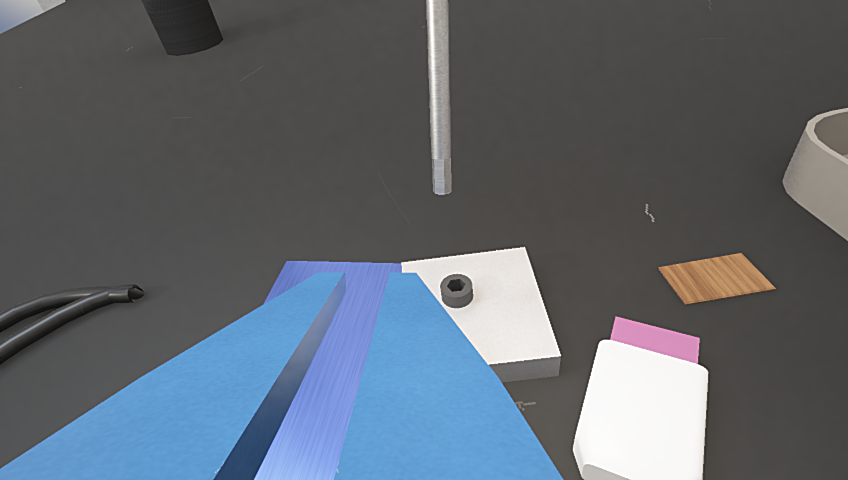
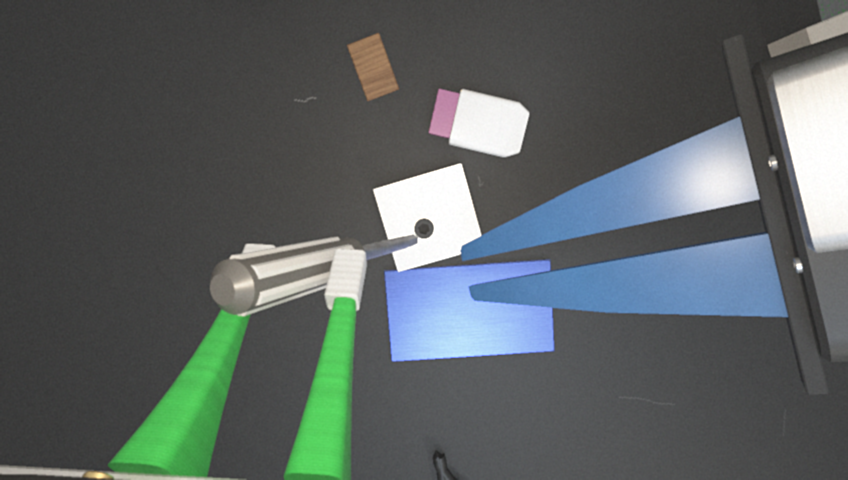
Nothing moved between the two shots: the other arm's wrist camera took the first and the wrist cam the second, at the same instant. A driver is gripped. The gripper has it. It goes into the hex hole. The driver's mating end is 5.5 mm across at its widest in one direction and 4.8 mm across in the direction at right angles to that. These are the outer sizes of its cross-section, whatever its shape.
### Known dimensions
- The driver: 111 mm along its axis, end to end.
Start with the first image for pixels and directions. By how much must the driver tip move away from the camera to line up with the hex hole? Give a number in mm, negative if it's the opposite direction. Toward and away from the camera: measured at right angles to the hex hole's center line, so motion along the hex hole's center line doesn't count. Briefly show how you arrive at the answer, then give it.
Tip at (442, 192), hex hole at (456, 285)
Gap along the axis ≈ 33.9 mm
Pushed straight in, it lands at (451, 276)
Its miss has a component of 9.3 px farther from the camera
Scale that way ≈ 2.18 px/mm
Offset = 9.3 / 2.18 = 4.3 mm
Final answer: -4.3
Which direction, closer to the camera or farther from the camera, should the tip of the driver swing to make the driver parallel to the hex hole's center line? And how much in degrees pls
20° farther
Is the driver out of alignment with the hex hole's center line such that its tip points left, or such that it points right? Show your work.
Tip at (442, 192)
30 mm back along its center line: (439, 81)
If it were straight, that would be at (430, 91)
The difference has a component of 9.9 px right
At about 3.95 px/mm, that's 9.9 / 3.95 = 2.5 mm
Its tail end leans asin(2.5 / 30) = 5° that way, so its tip points left
Final answer: left
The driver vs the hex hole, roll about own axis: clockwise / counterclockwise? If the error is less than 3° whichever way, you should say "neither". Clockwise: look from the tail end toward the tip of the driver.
clockwise
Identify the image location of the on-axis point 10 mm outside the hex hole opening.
(453, 263)
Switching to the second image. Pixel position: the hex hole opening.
(424, 229)
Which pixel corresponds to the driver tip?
(413, 239)
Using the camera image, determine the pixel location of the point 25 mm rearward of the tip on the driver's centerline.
(388, 246)
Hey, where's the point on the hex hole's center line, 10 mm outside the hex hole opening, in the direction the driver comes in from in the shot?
(423, 230)
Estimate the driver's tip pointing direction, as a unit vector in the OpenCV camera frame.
[0.37, -0.11, 0.92]
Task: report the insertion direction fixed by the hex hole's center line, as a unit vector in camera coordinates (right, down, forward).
[0.01, -0.11, 0.99]
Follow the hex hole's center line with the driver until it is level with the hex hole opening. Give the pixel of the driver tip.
(416, 233)
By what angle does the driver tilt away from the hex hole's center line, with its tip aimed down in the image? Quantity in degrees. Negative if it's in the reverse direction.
0
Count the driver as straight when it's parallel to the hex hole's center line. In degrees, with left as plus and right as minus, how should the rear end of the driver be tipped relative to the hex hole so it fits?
-21°
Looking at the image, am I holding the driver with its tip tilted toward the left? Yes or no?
No
